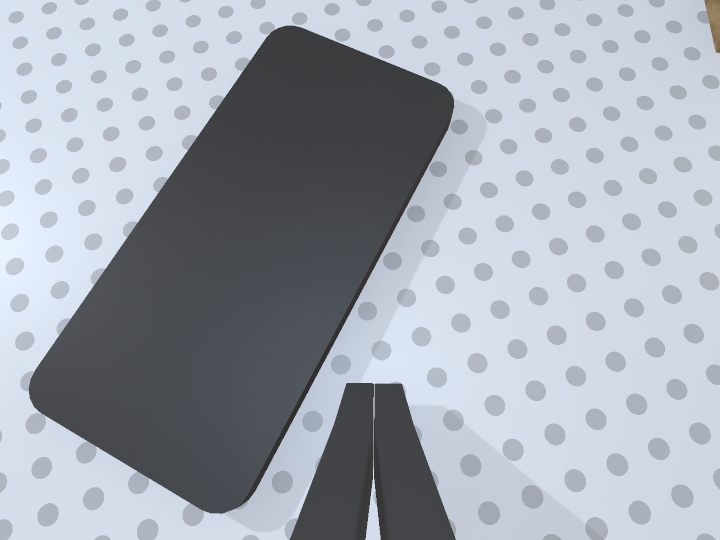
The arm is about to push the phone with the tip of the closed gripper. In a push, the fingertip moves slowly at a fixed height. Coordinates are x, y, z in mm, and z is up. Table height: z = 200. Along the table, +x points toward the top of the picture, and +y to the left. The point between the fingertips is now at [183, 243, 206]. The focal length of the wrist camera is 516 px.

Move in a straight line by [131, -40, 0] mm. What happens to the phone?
It slides along with almost no turn.

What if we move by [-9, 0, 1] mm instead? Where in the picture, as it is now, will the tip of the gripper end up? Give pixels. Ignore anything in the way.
[374, 437]
